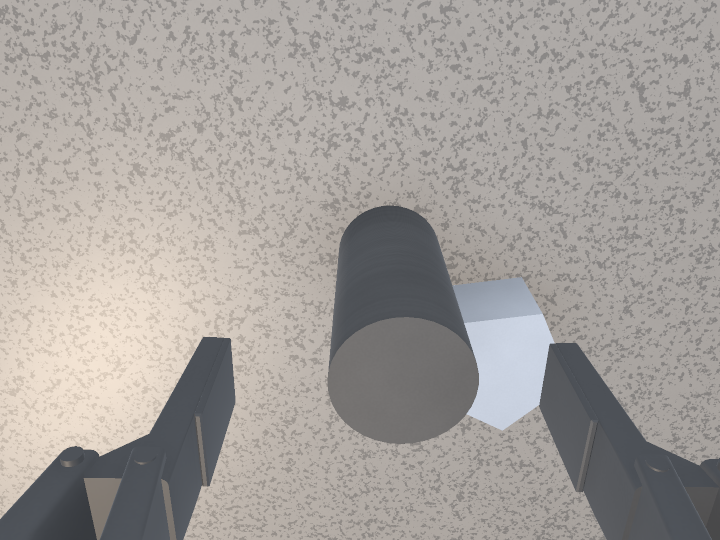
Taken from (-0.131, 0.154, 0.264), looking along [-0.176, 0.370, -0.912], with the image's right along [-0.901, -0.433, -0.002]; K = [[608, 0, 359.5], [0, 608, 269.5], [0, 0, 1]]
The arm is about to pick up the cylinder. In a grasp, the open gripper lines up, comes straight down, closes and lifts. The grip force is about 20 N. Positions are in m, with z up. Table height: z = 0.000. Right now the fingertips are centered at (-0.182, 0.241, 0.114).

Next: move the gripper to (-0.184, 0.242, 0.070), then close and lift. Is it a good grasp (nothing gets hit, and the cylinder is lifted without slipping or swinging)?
Yes
